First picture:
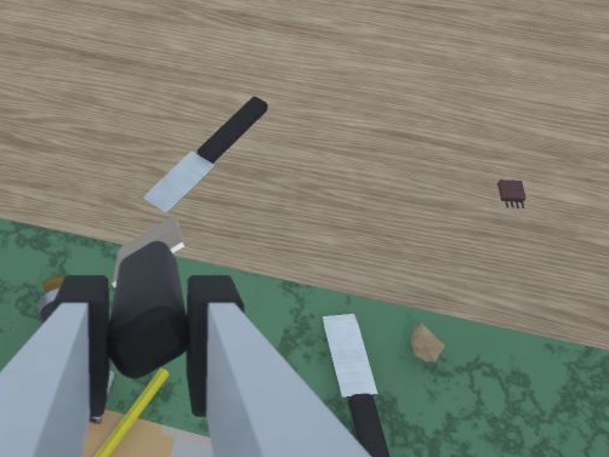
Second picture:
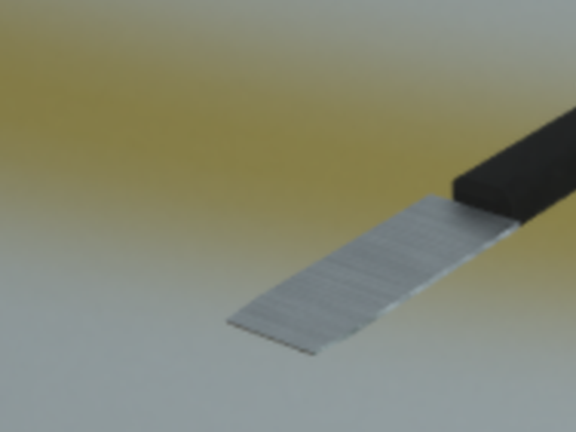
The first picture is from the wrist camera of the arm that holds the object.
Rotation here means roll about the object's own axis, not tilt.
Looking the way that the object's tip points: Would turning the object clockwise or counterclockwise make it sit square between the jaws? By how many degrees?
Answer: Clockwise, 31°
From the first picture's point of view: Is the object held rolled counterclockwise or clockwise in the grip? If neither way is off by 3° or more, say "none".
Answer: Counterclockwise
